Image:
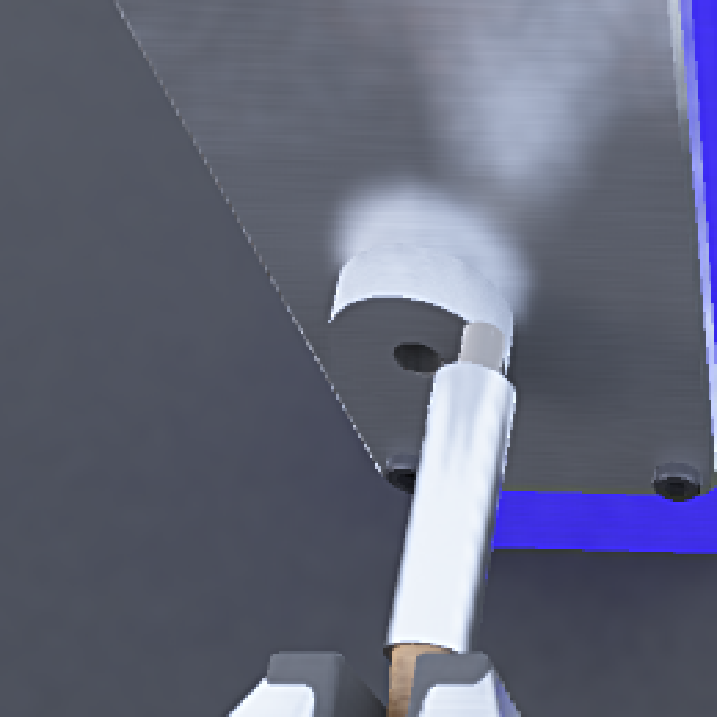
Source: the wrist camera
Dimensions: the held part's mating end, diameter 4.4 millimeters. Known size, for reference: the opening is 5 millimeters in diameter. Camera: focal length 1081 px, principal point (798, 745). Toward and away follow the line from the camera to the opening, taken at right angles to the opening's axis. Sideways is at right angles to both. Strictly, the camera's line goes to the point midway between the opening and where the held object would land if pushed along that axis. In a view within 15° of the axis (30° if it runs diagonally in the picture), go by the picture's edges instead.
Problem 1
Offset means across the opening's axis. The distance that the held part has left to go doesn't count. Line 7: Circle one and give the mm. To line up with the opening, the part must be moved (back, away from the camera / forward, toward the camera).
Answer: Back, away from the camera, 7.4 mm
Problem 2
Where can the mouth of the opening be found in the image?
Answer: (418, 359)
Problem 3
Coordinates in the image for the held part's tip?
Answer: (484, 334)
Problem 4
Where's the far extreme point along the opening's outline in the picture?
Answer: (417, 373)
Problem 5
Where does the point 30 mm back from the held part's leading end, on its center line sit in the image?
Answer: (442, 581)
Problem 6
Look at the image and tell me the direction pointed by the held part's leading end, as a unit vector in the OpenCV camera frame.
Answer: [0.05, -0.94, 0.33]
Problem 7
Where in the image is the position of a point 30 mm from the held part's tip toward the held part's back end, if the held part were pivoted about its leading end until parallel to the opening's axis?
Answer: (446, 576)
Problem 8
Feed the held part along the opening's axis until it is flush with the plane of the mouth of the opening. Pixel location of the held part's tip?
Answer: (485, 333)
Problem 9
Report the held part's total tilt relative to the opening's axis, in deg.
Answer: 3°
